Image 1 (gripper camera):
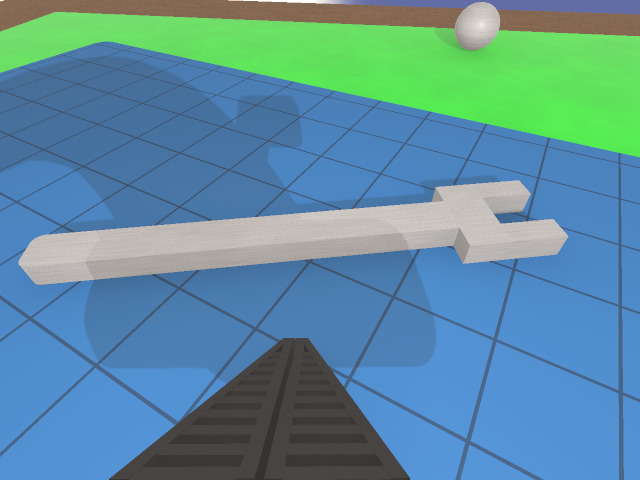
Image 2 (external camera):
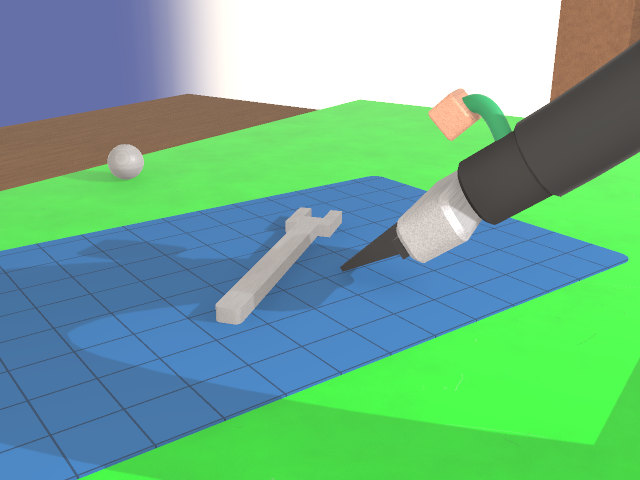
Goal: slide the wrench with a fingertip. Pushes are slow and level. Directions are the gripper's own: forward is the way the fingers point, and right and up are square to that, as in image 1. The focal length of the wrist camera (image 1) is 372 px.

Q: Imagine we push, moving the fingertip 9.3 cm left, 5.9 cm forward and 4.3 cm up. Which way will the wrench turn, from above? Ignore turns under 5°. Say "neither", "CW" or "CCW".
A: CW

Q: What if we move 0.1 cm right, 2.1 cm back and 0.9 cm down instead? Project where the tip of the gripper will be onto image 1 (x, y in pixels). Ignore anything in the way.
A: (293, 398)
